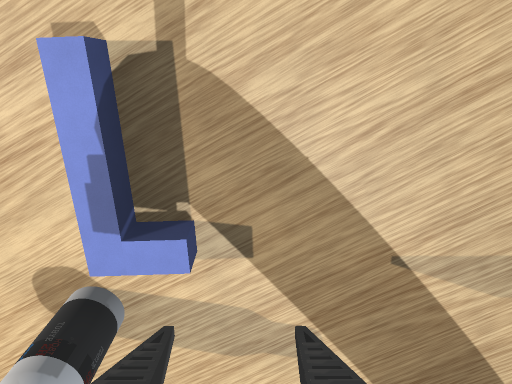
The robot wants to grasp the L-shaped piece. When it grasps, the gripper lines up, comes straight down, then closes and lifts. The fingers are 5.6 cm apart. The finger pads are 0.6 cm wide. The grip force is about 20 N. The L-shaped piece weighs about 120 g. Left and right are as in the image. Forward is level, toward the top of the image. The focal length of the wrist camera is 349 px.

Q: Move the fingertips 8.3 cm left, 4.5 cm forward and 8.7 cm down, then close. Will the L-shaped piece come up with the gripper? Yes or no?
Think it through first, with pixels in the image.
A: Open fingertips: (71, 180) and (157, 180)
Their height above the table: 0.6 cm
Way in: clear.
The fingers overlap it by 2.3 cm from their tips.
Width at the pads: 2.4 cm
Once gripped, the pads press on it head-on.
Weight: about 120 g
Center of mass: (113, 183), 0.5 cm horizontally from the middle of where it's gripped
The pads can hold that.
Answer: Yes

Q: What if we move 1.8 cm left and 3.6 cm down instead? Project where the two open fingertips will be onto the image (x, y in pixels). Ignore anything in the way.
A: (156, 285) and (256, 284)

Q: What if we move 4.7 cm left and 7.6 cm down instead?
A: (128, 250) and (212, 250)

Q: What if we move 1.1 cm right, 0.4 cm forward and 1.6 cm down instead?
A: (203, 301) and (314, 301)

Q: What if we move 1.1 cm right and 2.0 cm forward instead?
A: (196, 294) and (322, 293)

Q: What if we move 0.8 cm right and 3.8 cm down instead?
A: (203, 283) and (302, 283)

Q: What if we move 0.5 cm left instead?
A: (163, 331) and (283, 330)

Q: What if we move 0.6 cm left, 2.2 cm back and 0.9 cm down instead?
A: (169, 353) and (279, 352)

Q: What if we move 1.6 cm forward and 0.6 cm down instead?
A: (173, 292) and (293, 292)
